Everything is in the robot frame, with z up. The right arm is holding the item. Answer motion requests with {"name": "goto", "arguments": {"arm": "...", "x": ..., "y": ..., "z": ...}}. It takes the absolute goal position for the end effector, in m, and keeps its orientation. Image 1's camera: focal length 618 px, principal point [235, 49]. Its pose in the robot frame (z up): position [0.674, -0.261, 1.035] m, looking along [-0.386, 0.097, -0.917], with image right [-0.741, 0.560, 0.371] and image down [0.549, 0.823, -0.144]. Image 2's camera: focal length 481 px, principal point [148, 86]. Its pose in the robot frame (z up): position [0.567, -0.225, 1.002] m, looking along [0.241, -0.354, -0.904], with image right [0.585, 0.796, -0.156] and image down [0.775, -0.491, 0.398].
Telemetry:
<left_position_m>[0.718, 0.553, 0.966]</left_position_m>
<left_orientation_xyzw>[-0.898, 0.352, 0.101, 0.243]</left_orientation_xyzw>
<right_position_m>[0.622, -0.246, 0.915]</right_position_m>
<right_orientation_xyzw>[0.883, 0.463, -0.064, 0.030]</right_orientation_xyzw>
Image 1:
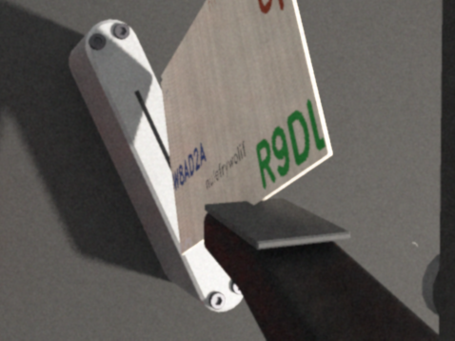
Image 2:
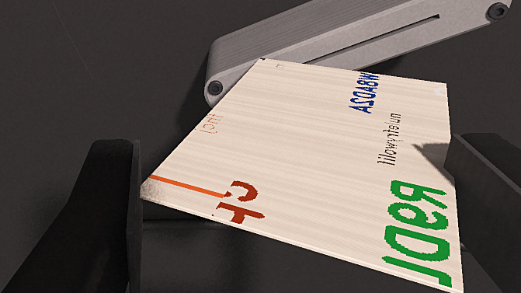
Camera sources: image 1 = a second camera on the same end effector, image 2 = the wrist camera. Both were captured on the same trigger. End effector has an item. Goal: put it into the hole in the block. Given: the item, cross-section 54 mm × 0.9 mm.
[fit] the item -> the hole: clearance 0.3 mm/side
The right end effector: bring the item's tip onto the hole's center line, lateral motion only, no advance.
{"name": "goto", "arguments": {"arm": "right", "x": 0.621, "y": -0.241, "z": 0.915}}

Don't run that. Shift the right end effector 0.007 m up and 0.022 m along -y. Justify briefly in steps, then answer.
Now at [0.622, -0.246, 0.915]
Move by [0.000, -0.022, 0.007]
x: 0.622 + 0.000 = 0.622
y: -0.246 - 0.022 = -0.268
z: 0.915 + 0.007 = 0.922
Answer: {"name": "goto", "arguments": {"arm": "right", "x": 0.622, "y": -0.268, "z": 0.922}}
